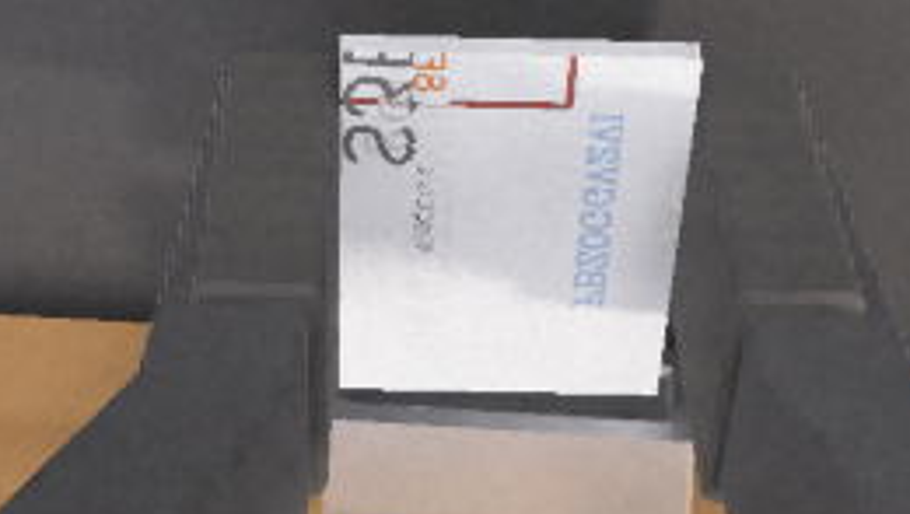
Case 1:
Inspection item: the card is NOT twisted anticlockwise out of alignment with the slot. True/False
False

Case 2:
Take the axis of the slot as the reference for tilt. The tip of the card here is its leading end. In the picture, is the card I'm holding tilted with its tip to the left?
Yes

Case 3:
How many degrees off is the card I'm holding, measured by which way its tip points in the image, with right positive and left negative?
-5.3°

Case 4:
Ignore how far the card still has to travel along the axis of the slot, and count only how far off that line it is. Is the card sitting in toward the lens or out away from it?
in

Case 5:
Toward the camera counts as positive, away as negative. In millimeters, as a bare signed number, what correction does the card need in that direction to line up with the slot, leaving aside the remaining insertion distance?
-2

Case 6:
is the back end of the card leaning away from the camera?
yes

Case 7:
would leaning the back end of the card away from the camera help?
no
